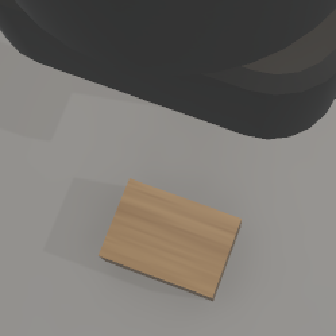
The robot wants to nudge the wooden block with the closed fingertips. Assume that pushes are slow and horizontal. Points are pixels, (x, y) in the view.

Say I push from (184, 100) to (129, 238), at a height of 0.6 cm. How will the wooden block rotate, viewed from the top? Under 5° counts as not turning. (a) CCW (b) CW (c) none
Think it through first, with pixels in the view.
In the view, it goes mostly down.
The center of mass is at (171, 240).
The push's line passes left of the center of mass.
Pushing down, left of the center of mass, turns it counterclockwise.
Answer: a
